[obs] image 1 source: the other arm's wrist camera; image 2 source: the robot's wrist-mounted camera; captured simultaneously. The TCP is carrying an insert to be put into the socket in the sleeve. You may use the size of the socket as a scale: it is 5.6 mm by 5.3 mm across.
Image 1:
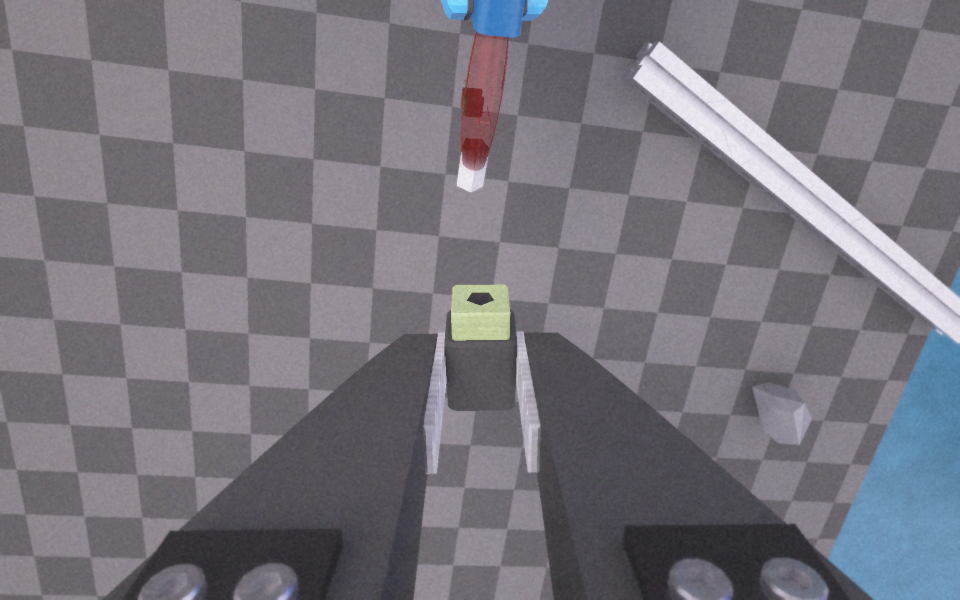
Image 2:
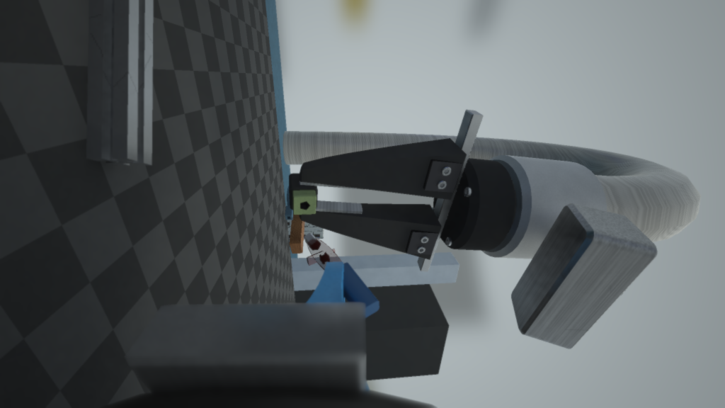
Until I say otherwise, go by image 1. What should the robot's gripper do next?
Swing the insert's back end 8.2° to the left and 18.6° away from the viewer, pivoting on its tip. Roll it 7.7° clockwise, as seen from its back end. Move the insert 1.8 mm to the right. Then guide it straight in.
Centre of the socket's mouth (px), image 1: (480, 298)
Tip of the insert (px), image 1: (469, 184)
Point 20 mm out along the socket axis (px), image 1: (479, 204)
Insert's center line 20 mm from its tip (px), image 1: (485, 79)
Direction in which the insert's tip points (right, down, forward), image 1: [-0.14, 0.65, 0.75]
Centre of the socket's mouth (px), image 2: (304, 205)
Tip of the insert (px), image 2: (308, 237)
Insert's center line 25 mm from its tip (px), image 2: (334, 267)
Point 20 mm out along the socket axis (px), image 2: (308, 229)
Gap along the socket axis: 23.9 mm
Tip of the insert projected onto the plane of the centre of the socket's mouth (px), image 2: (304, 208)
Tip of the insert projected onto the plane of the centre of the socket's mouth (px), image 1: (471, 298)
